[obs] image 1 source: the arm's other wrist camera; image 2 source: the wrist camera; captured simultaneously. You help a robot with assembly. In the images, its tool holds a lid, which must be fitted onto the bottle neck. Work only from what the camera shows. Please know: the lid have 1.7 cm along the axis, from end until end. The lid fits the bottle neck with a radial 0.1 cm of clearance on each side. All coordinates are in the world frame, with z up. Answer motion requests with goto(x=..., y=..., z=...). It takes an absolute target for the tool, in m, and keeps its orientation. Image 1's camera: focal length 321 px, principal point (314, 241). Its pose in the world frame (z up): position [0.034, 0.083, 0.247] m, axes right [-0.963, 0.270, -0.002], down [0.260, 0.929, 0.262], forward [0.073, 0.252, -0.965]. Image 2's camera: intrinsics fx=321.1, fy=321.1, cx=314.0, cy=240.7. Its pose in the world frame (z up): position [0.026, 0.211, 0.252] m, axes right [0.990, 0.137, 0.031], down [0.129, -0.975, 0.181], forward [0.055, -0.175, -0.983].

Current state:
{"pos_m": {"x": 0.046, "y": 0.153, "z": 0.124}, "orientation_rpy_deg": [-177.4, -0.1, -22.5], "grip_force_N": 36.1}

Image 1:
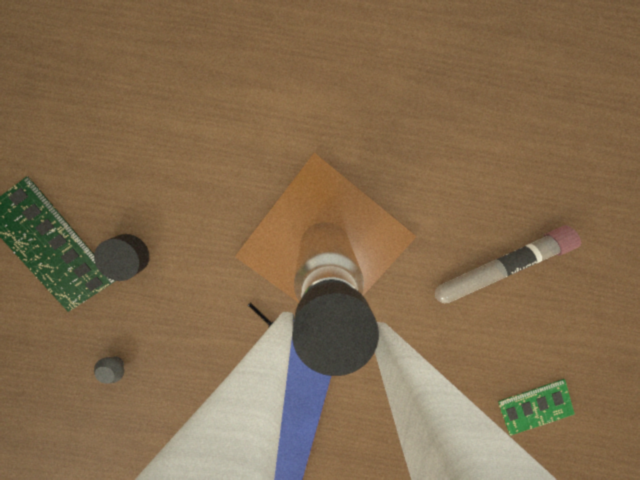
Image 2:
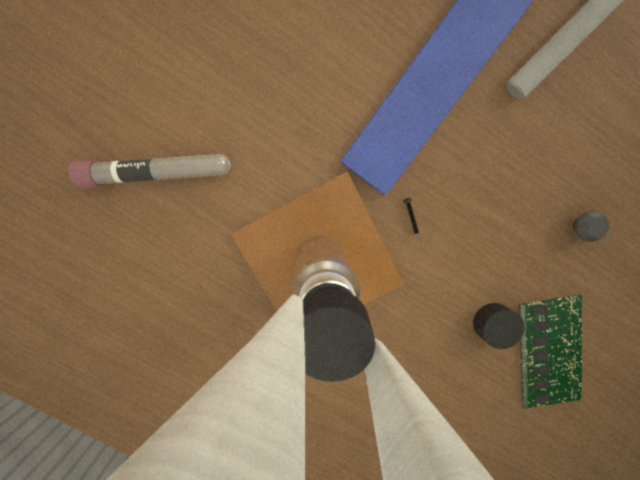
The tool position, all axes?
{"x": 0.046, "y": 0.153, "z": 0.124}
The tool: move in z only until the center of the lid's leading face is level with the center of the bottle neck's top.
goto(x=0.046, y=0.153, z=0.111)
